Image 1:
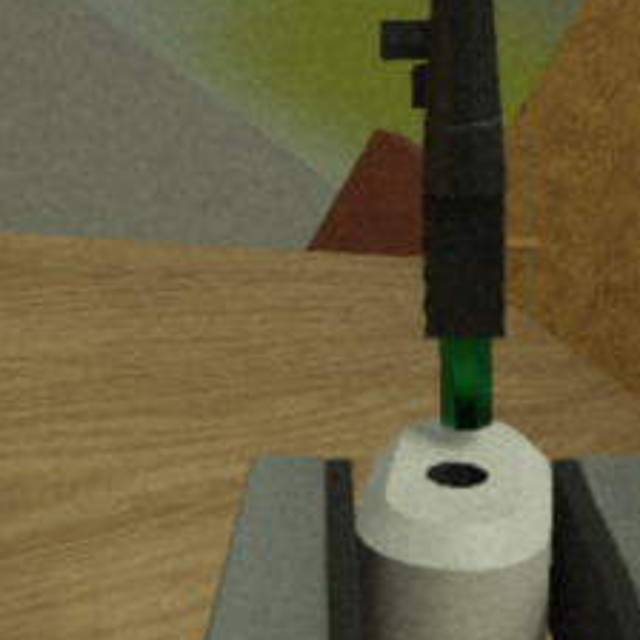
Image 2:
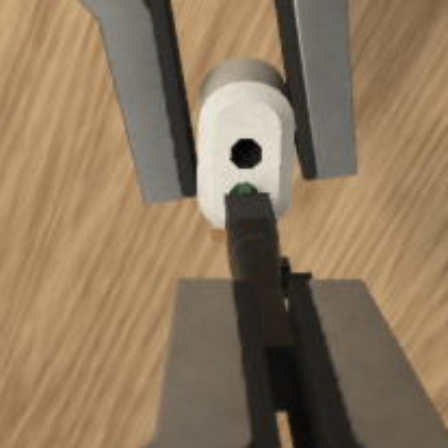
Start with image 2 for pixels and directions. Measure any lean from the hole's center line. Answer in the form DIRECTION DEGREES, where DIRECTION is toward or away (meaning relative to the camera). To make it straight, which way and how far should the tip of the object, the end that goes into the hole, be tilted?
toward 1.8

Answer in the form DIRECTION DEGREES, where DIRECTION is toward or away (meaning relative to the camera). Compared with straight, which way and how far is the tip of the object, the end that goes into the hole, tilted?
away 1.8

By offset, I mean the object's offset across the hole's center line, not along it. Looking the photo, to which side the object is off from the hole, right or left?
Left

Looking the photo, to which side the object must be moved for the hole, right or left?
Right

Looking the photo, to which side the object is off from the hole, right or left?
Left

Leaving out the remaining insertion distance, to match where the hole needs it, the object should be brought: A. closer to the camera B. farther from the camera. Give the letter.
A

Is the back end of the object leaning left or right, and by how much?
Right, 2.1°

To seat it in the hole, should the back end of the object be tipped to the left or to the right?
left

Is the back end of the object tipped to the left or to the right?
right
